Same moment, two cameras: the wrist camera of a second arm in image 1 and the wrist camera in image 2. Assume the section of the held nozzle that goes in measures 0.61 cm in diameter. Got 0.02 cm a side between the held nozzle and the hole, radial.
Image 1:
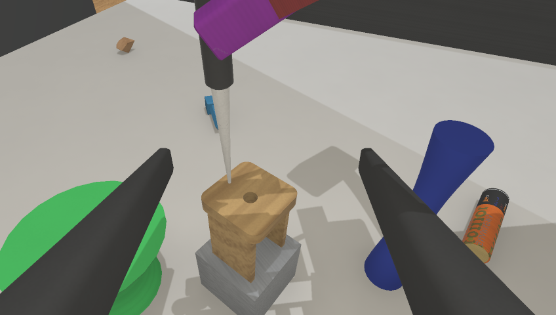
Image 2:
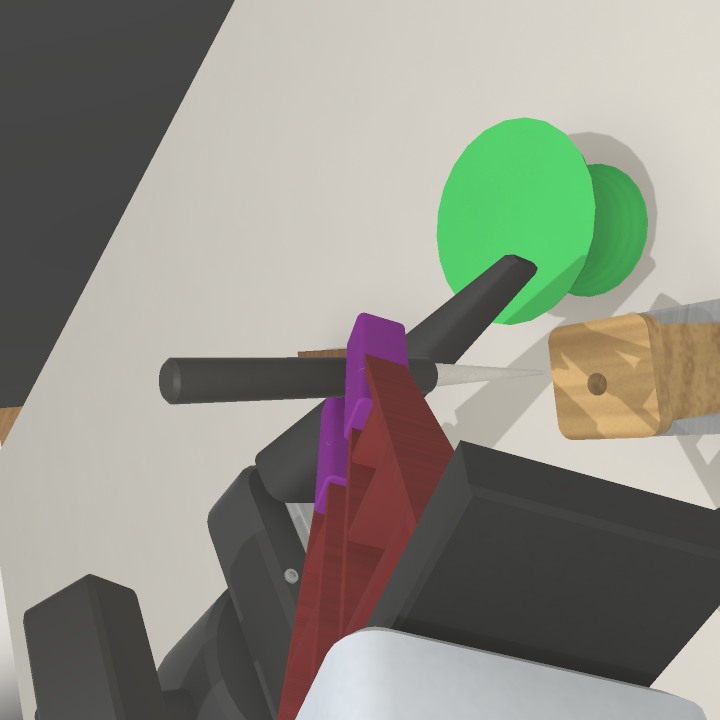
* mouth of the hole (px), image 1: (250, 197)
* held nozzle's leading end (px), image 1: (229, 182)
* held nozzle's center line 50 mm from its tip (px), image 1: (218, 70)
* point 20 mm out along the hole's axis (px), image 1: (250, 165)
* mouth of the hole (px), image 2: (597, 384)
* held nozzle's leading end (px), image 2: (545, 372)
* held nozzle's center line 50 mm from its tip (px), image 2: (413, 375)
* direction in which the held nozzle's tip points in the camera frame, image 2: [0.79, 0.00, 0.61]
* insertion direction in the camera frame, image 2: [0.79, -0.05, 0.61]
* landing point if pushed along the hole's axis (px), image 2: (572, 369)
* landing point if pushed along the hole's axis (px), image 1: (230, 202)
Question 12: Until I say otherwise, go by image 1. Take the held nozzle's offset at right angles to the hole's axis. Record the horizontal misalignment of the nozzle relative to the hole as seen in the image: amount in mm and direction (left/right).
9 mm left
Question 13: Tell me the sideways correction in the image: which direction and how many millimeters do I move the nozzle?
Right, 9 mm
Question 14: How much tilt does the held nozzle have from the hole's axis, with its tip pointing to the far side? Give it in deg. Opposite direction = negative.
-1.5
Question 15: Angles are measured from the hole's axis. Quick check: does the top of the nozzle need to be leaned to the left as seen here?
No.
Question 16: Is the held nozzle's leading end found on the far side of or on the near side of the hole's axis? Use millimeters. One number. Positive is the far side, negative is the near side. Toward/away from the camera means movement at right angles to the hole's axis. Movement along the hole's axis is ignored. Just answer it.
-2
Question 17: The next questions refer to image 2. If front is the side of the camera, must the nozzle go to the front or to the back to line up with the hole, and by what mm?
To the front, 8 mm.
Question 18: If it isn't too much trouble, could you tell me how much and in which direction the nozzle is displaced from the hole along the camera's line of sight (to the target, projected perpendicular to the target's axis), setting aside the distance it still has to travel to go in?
8 mm away from the camera
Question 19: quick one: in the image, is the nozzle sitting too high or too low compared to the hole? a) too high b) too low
a
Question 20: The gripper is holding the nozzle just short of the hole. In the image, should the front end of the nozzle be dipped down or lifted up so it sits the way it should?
up
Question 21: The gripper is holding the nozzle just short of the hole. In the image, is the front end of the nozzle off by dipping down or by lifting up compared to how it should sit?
down
